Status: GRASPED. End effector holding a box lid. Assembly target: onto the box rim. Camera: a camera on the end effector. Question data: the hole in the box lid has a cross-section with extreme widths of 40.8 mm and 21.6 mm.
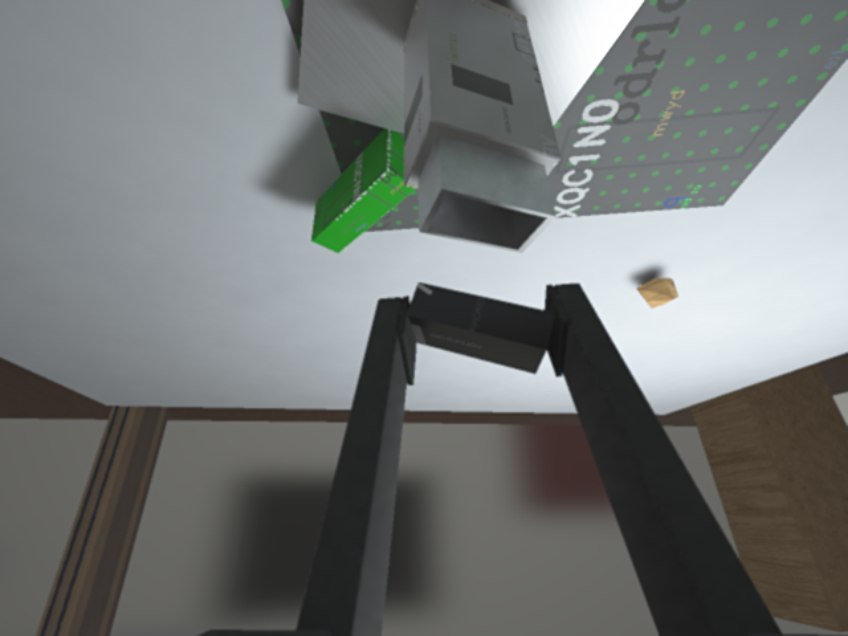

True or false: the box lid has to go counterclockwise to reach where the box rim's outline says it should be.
False.
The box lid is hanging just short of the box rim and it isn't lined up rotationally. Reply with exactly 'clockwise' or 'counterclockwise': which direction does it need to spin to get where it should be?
clockwise
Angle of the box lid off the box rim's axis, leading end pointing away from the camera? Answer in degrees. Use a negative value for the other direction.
-0.2
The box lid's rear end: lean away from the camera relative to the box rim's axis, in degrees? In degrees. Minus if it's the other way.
+0.2
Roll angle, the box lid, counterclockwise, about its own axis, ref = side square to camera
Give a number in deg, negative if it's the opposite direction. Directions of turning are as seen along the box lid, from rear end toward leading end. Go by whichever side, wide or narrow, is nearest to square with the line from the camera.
+6.1
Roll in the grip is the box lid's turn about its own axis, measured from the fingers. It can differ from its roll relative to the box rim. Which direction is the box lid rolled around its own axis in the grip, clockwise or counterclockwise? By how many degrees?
counterclockwise, 0.3°
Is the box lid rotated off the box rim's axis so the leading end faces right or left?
right
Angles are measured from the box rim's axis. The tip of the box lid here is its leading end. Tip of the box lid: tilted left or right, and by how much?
Right by 19.7°
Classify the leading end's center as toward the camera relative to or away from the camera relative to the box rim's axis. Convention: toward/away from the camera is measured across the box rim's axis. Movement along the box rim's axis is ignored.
away
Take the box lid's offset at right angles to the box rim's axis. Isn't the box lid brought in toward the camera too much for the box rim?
No
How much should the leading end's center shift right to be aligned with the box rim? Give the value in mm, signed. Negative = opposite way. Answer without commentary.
+4
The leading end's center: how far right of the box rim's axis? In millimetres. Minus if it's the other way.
-4
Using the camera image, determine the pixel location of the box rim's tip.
x=486, y=224
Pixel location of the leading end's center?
x=483, y=312
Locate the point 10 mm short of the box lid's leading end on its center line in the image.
x=475, y=339
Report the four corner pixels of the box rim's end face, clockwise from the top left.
x=441, y=188, x=556, y=216, x=521, y=253, x=419, y=232
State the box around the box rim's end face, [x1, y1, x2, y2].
[419, 188, 556, 253]
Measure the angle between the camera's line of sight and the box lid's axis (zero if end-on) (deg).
65.0°
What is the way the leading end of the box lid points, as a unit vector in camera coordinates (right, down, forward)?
[0.31, -0.88, 0.36]
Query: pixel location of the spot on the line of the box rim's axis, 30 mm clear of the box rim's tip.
x=495, y=304
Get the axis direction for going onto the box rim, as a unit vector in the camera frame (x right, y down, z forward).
[-0.02, -0.89, 0.45]
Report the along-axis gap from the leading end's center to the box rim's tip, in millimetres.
24 mm
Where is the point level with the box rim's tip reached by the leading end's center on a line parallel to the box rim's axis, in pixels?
x=477, y=254
